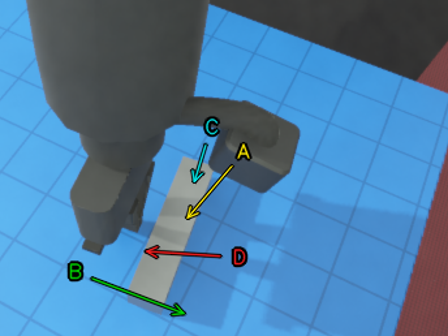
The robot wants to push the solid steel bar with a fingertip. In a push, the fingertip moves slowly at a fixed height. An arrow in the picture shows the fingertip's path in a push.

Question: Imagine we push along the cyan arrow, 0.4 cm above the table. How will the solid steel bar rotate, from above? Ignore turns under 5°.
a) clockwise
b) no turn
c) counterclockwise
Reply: b
